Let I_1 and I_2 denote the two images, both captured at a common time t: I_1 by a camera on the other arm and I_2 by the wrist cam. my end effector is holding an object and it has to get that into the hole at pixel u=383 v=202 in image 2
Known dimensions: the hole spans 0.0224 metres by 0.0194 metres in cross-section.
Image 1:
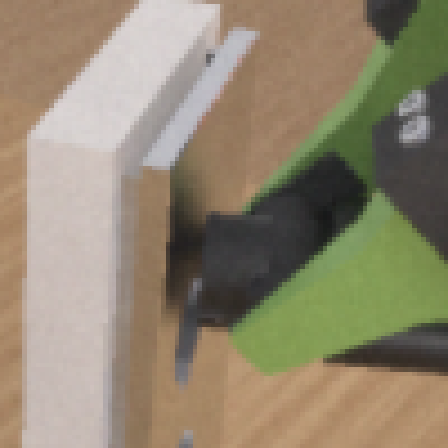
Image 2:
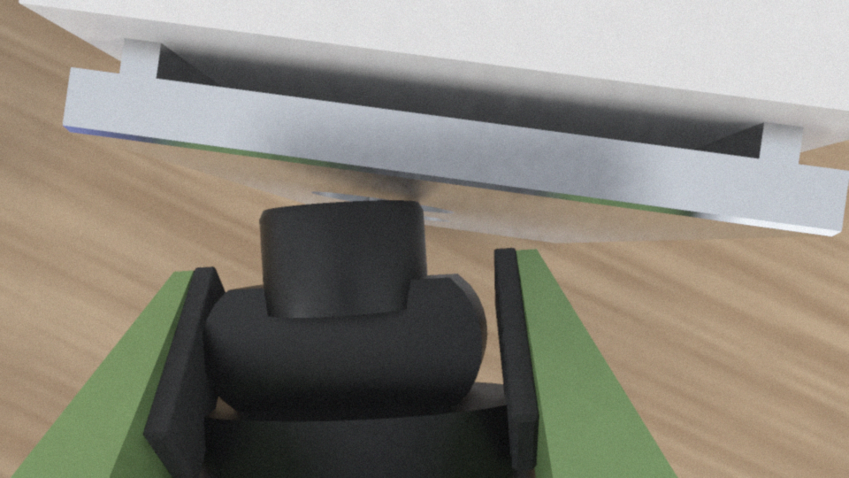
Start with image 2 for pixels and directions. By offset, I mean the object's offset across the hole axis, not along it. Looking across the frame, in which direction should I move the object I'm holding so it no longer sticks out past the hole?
To the right.

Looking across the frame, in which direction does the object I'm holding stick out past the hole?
To the left.

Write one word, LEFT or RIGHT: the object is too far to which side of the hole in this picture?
LEFT

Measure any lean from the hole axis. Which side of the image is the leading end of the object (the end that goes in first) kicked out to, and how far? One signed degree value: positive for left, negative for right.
12°

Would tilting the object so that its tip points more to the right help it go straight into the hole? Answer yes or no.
yes

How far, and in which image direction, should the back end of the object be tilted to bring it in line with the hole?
12° to the left

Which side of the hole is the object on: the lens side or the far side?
the lens side

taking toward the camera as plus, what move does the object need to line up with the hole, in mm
-15.4 mm

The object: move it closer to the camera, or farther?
Farther
